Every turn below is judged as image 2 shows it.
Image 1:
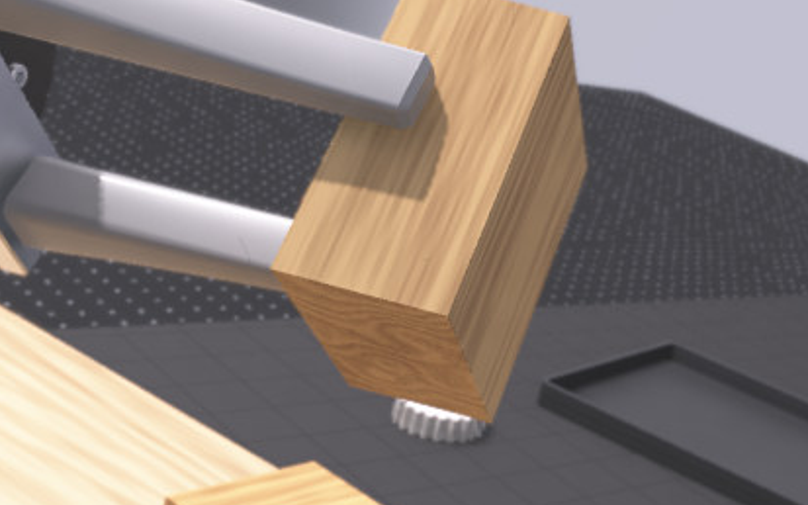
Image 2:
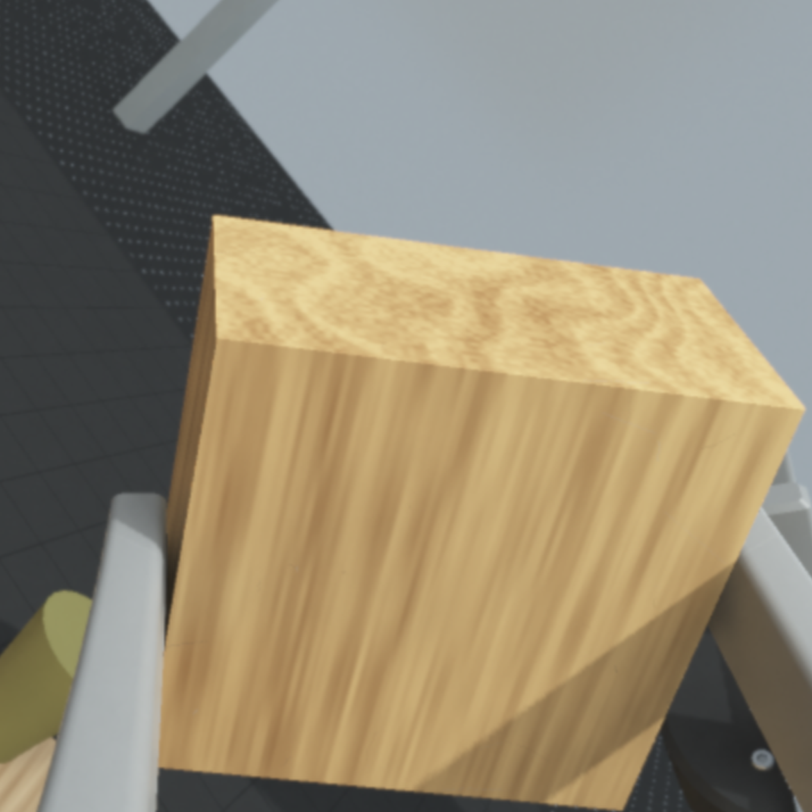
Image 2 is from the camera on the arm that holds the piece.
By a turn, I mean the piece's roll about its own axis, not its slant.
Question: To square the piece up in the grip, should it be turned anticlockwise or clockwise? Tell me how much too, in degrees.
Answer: anticlockwise, 8.3°
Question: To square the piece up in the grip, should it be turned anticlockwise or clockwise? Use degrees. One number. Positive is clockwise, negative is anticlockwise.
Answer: -8.3
